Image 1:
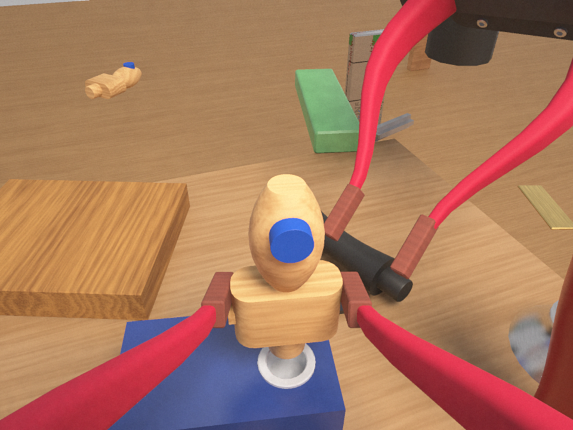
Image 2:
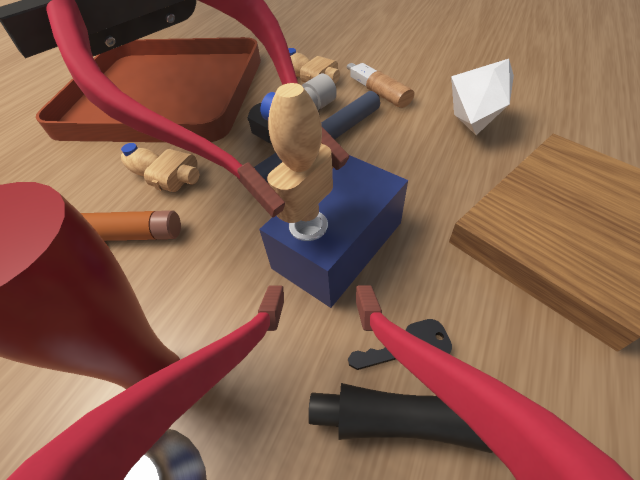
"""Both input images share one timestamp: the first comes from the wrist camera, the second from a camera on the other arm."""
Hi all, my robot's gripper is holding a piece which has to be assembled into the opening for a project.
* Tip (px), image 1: (286, 344)
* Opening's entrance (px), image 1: (286, 360)
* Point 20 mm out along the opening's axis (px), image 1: (286, 320)
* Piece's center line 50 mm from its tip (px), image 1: (286, 222)
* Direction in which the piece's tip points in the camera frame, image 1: [0.00, 0.80, 0.60]
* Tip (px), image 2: (306, 212)
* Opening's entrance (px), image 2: (308, 223)
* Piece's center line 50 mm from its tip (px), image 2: (294, 120)
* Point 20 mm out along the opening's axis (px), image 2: (304, 195)
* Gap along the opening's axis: 8.5 mm
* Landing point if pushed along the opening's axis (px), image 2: (308, 223)
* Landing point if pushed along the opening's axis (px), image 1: (286, 360)
